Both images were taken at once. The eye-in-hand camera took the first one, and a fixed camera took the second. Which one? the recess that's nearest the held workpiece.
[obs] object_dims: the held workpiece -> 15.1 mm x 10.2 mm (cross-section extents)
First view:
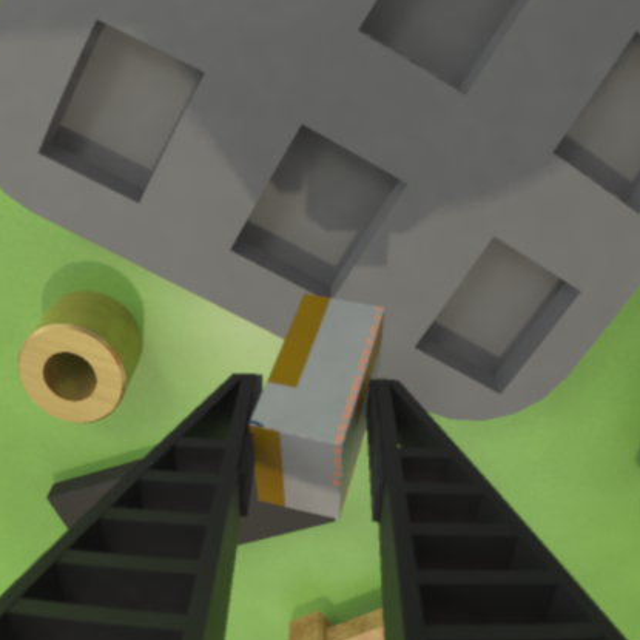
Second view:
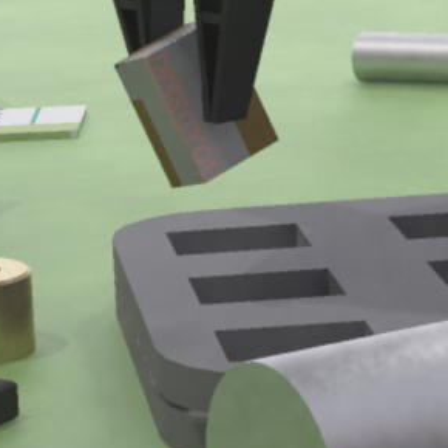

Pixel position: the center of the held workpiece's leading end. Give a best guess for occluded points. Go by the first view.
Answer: (342, 342)

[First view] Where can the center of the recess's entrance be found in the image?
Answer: (316, 216)

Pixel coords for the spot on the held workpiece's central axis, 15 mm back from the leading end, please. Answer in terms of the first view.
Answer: (312, 430)

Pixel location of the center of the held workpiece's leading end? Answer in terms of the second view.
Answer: (225, 164)

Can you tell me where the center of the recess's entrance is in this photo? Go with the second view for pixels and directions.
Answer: (265, 286)

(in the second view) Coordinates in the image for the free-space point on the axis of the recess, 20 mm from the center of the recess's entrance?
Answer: (260, 163)

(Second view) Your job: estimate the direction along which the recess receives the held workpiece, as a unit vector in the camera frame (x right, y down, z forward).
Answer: [0.08, 0.97, 0.21]

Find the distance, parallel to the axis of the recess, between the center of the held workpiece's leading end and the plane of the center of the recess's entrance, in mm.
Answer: 22.0 mm

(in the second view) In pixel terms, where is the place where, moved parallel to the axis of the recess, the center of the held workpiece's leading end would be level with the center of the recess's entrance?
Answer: (231, 301)

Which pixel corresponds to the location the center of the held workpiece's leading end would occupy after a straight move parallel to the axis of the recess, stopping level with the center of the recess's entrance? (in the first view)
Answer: (342, 276)

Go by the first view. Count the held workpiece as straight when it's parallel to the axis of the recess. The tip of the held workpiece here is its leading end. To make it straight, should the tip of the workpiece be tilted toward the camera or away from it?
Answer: The tip should be tilted 18° away from the camera.

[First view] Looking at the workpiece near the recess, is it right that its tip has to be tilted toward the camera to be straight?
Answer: No

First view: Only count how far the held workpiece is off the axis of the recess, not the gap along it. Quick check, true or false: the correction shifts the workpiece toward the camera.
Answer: True

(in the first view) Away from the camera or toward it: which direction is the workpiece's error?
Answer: Away from the camera.

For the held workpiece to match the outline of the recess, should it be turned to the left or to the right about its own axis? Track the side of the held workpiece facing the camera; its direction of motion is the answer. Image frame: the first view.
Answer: Right

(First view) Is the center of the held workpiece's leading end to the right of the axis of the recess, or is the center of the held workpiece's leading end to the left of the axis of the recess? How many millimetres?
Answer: 4.2 mm right

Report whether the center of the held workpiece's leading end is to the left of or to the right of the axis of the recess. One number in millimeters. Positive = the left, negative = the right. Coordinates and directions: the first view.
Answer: -4.2

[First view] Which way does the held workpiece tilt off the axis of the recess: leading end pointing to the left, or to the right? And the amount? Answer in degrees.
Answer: 14° right

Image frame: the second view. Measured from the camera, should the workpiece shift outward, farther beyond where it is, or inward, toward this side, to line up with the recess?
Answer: Outward
